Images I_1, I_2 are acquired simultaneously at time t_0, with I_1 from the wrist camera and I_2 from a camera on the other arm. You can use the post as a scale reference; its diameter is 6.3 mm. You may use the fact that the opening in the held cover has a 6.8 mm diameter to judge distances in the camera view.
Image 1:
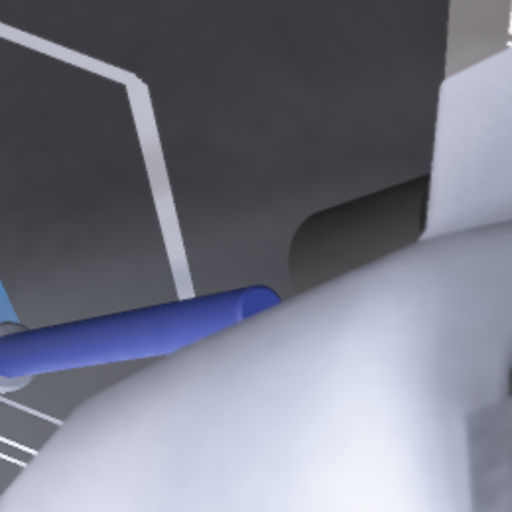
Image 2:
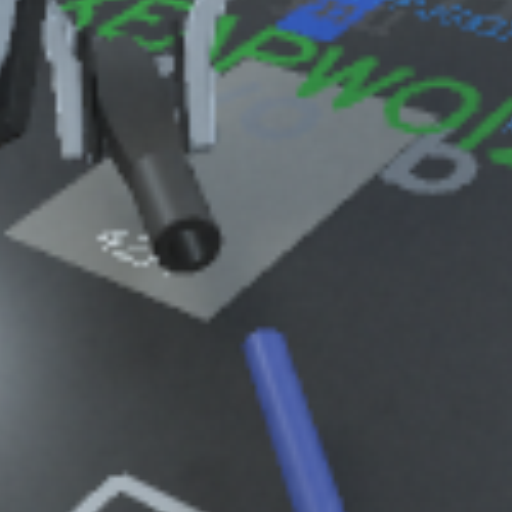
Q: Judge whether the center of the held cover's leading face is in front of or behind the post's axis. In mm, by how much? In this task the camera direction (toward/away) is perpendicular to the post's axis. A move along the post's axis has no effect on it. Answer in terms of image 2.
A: in front, 4 mm
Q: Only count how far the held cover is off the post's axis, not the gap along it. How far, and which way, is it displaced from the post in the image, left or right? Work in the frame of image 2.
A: 7 mm left
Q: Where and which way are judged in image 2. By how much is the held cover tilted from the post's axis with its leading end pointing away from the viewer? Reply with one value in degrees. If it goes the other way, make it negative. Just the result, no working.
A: 0
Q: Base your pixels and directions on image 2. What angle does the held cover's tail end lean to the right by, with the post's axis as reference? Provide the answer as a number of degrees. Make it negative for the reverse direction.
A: -3
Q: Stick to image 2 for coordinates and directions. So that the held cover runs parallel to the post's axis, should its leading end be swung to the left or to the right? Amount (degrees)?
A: left, 3°
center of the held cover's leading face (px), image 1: (336, 265)
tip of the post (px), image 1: (262, 311)
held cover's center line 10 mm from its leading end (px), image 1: (395, 248)
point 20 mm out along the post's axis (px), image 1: (368, 293)
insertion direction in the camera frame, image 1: [-0.72, 0.18, 0.67]
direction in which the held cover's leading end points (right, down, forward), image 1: [-0.69, 0.23, 0.68]
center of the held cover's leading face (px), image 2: (188, 246)
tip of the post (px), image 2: (263, 343)
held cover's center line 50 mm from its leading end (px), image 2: (130, 102)
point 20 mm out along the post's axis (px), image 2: (238, 267)
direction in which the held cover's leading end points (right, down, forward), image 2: [0.25, 0.58, -0.78]
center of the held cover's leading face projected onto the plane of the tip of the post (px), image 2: (215, 339)
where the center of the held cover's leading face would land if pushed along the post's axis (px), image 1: (204, 292)
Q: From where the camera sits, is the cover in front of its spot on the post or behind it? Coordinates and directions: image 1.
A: in front
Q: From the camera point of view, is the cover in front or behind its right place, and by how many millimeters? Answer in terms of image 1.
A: In front, 7 mm
